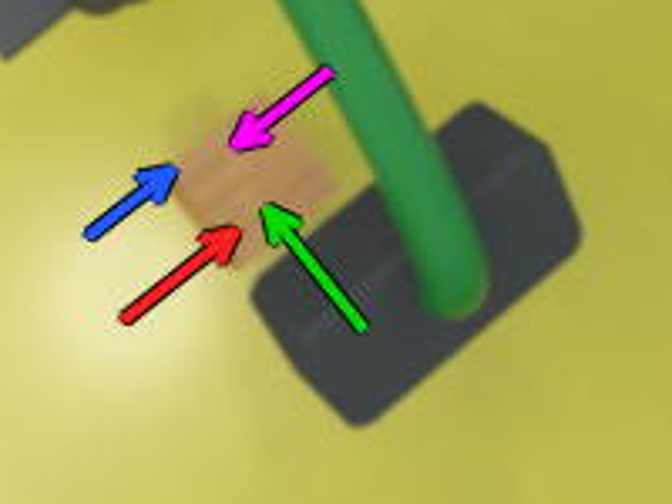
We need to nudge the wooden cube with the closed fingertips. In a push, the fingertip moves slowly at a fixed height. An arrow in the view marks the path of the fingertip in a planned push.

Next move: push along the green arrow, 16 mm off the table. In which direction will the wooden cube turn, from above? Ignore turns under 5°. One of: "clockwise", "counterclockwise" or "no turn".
no turn

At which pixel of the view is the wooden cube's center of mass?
[247, 184]

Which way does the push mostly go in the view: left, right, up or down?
up
